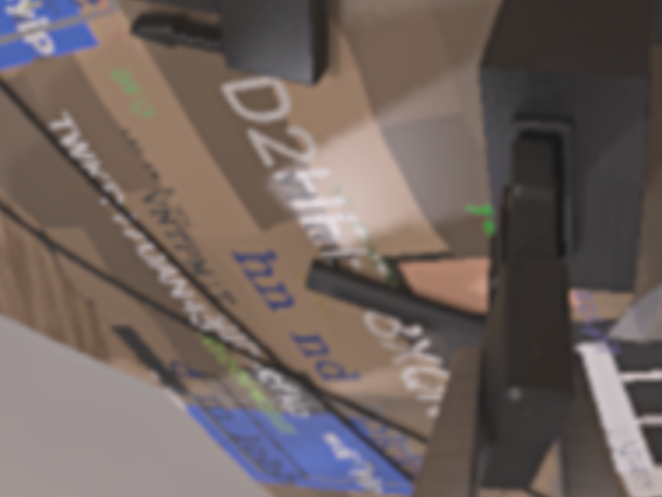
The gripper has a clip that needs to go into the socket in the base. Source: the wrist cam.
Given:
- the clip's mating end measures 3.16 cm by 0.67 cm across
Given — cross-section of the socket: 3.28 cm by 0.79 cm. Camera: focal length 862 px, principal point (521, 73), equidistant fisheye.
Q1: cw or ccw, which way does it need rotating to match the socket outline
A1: ccw

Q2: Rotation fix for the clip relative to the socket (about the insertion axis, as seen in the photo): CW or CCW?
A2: CCW

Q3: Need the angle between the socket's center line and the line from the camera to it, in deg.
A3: 46 degrees

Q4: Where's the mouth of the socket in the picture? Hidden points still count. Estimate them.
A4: (544, 200)

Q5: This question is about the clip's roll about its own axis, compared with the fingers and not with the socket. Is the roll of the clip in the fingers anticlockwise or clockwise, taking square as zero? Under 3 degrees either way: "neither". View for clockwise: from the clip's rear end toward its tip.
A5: clockwise

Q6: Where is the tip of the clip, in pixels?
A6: (518, 196)

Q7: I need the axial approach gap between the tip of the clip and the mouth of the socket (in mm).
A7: 4 mm

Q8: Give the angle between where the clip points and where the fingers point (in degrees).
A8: 14 degrees

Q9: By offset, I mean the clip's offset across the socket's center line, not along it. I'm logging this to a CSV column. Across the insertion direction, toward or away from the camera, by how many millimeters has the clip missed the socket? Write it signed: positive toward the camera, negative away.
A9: 3

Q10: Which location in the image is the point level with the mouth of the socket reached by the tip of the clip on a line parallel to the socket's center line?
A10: (521, 182)

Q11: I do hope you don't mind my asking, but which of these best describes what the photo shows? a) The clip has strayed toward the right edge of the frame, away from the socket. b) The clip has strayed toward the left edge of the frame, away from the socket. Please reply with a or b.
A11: b

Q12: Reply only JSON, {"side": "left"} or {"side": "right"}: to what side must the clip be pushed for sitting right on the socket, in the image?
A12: {"side": "right"}

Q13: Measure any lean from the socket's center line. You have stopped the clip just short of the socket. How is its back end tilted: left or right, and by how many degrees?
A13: Right, 10°

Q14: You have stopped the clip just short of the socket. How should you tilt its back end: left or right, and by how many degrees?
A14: Left, 10°

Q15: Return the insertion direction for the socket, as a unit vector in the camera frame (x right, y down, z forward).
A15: [0.16, -0.59, 0.79]
